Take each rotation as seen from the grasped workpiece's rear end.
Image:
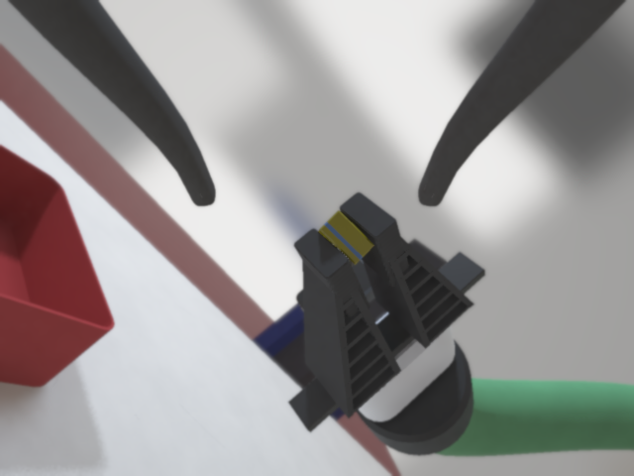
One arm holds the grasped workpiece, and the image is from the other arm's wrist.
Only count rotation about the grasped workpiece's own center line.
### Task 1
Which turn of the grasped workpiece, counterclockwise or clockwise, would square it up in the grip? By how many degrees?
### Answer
6° counterclockwise
